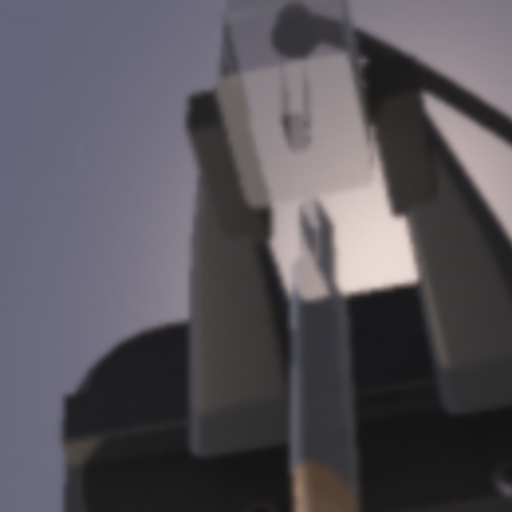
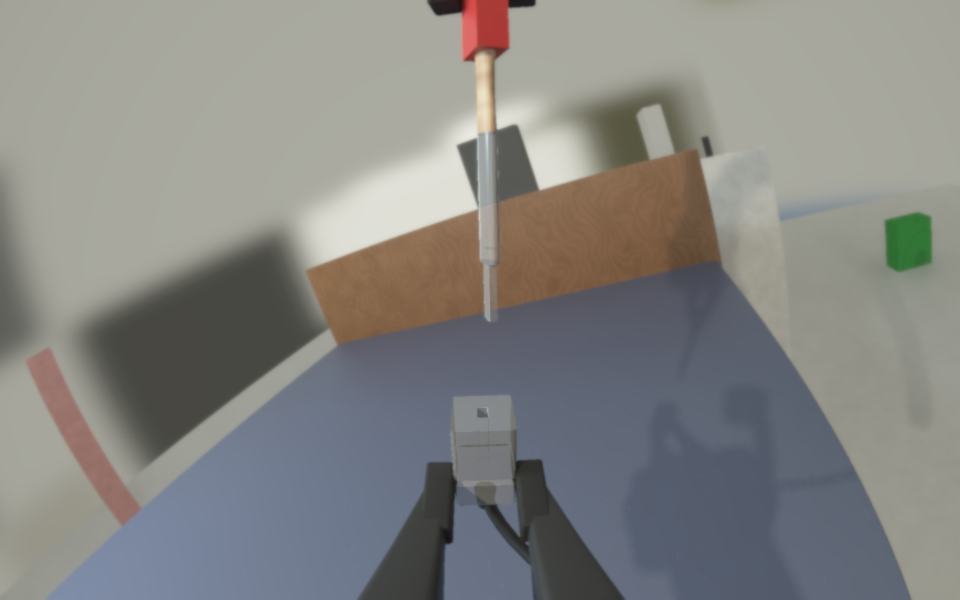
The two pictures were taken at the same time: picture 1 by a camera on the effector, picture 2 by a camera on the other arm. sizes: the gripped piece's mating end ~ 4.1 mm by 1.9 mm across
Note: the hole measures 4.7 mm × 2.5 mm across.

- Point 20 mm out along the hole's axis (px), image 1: (297, 230)
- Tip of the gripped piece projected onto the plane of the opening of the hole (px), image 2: (492, 406)
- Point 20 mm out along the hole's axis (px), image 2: (480, 333)
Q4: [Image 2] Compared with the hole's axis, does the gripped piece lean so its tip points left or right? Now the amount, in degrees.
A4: 0 degrees
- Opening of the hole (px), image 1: (296, 132)
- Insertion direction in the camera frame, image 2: [0.02, 0.96, 0.26]
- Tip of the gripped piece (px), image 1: (317, 214)
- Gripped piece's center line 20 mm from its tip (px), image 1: (321, 336)
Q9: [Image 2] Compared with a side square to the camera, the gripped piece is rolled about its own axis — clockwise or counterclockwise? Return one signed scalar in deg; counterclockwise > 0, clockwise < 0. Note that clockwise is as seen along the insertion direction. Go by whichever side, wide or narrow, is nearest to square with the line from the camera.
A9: 18
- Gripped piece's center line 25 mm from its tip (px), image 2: (488, 207)
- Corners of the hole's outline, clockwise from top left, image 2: (477, 407), (487, 407), (488, 417), (477, 417)
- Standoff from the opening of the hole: 22.4 mm
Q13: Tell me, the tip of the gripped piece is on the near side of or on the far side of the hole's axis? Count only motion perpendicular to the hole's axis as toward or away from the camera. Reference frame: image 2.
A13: Far side
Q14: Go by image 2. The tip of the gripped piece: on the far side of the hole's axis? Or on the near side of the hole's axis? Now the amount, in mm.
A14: 3.0 mm to the far side
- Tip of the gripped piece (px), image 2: (491, 318)
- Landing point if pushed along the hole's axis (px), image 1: (313, 105)
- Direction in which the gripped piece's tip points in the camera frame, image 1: [-0.03, -0.49, 0.87]
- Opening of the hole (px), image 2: (482, 412)
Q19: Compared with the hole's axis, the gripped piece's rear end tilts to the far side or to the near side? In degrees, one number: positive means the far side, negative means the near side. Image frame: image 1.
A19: 0
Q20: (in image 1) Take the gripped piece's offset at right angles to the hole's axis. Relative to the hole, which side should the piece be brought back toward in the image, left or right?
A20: Left
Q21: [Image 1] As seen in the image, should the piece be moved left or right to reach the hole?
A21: Left
